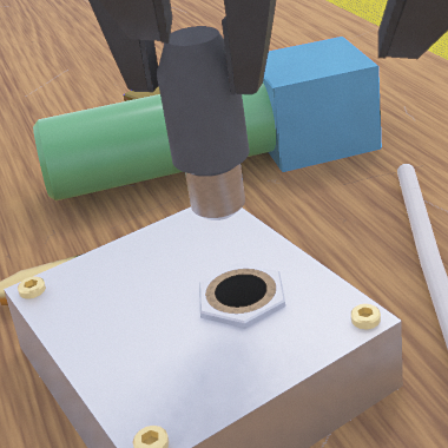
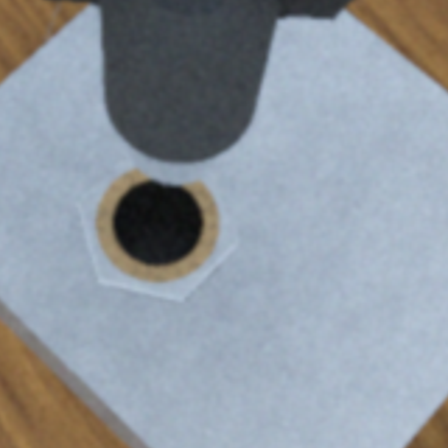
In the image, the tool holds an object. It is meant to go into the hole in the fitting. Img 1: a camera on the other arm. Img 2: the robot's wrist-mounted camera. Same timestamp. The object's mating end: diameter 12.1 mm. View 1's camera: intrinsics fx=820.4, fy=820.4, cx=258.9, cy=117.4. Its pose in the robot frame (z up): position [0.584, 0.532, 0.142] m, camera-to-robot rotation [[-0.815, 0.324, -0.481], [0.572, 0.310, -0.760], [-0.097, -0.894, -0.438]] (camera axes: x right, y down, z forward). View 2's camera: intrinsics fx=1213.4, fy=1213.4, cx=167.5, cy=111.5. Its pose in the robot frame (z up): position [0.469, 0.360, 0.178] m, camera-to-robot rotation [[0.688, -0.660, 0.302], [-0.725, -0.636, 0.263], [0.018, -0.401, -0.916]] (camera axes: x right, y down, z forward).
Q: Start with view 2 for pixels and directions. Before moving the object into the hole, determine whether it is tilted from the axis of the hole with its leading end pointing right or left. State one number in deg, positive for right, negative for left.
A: -1

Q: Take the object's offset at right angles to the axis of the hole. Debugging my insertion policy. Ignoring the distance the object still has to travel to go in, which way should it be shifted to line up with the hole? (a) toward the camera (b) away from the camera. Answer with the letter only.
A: a

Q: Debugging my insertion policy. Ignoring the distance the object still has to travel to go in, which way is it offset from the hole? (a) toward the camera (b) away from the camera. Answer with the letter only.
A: b
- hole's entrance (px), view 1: [240, 290]
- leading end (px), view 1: [219, 209]
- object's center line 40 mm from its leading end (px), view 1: [193, 41]
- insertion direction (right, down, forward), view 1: [0.10, 0.89, 0.44]
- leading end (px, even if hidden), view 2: [175, 141]
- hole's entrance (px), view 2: [157, 222]
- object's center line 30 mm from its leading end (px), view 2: [187, 22]
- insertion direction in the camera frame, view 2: [-0.02, 0.40, 0.92]
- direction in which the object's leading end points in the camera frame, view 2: [-0.03, 0.40, 0.91]
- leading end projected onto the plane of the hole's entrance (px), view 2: [171, 207]
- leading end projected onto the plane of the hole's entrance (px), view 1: [231, 295]

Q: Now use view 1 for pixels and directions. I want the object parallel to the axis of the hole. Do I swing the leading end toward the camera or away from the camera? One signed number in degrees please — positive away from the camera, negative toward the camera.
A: 0

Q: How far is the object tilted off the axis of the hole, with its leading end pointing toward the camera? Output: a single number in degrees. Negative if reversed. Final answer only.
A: 0
